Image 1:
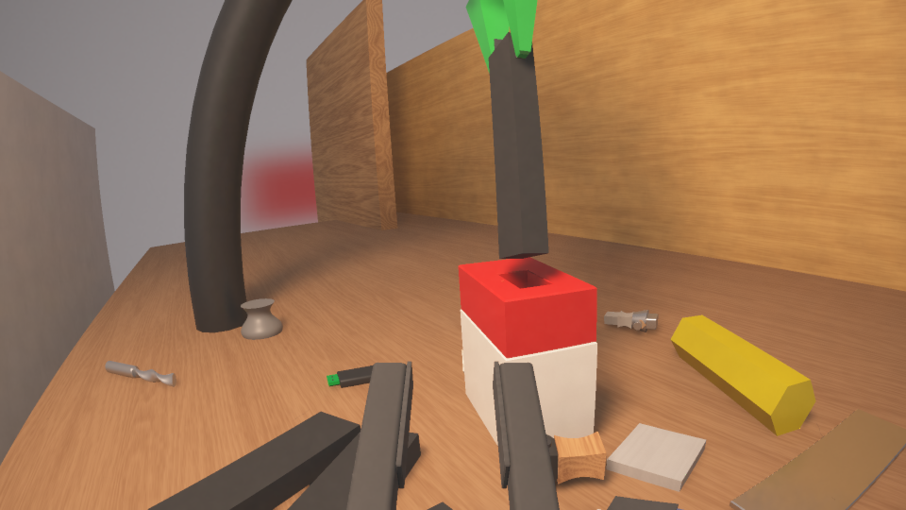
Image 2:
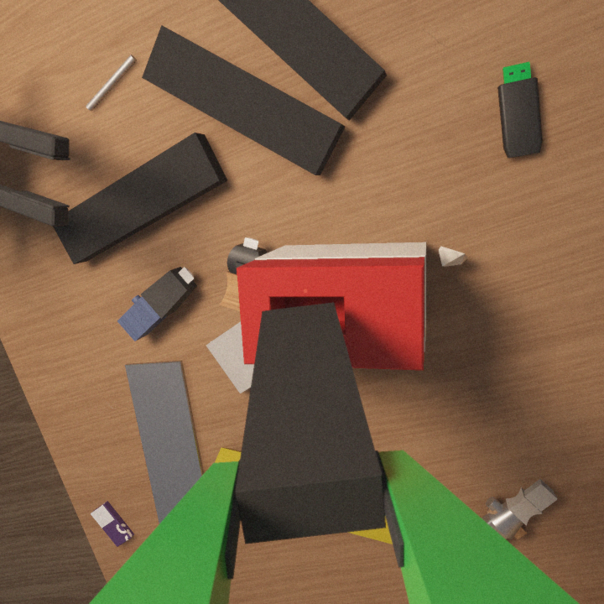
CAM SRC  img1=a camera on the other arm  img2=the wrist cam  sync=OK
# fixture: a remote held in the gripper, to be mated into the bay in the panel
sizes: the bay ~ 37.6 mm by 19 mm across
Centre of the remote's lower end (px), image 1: (522, 256)
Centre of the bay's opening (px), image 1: (524, 278)
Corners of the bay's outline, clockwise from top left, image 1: (497, 273), (527, 269), (553, 283), (520, 288)
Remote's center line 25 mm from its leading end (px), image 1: (520, 211)
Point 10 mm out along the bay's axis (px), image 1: (523, 261)
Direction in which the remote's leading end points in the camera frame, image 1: [0.03, 1.00, -0.08]
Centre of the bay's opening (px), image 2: (307, 315)
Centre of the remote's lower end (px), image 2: (299, 321)
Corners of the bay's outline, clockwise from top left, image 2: (269, 297), (343, 297), (345, 335), (271, 333)
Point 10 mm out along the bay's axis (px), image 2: (302, 321)
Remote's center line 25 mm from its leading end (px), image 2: (301, 341)
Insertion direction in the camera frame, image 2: [0.23, -0.22, 0.95]
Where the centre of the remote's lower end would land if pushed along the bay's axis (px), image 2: (306, 315)
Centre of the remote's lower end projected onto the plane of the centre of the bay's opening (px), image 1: (523, 278)
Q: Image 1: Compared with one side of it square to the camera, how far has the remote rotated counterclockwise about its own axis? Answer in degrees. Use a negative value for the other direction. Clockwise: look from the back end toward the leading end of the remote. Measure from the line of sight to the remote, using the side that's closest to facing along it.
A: 24
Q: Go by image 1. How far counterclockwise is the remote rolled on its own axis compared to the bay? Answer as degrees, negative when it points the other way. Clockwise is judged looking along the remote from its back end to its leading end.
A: 3
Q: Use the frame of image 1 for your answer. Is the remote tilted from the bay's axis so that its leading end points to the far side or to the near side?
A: Near side
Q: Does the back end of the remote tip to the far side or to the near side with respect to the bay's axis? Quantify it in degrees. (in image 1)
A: 16 degrees to the far side
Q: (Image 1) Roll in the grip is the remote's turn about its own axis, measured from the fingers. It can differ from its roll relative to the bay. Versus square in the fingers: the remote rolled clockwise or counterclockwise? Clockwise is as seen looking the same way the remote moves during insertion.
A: Counterclockwise
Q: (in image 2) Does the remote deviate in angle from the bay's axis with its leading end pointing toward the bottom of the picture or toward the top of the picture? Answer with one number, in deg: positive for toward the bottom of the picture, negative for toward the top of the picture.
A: -5
